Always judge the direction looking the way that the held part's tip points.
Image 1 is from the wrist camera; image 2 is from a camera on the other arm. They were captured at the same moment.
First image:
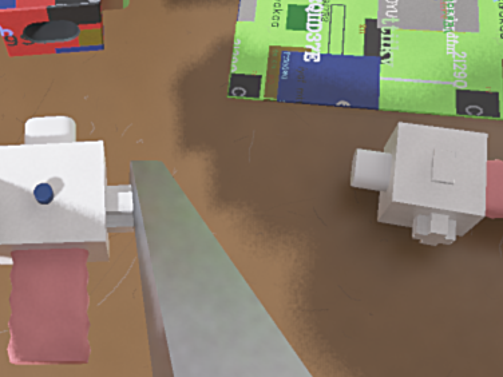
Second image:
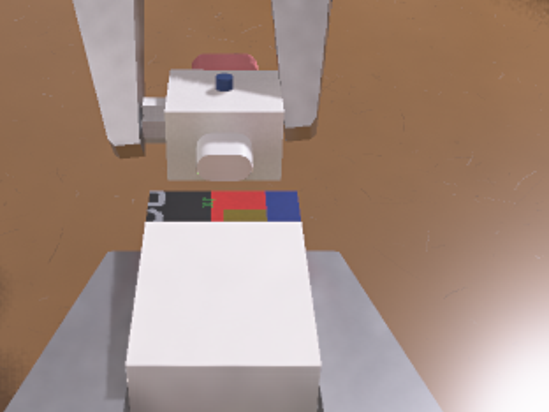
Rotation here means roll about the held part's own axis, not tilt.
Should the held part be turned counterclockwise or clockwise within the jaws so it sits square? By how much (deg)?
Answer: 6.6° clockwise
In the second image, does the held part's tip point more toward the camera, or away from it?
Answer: Toward
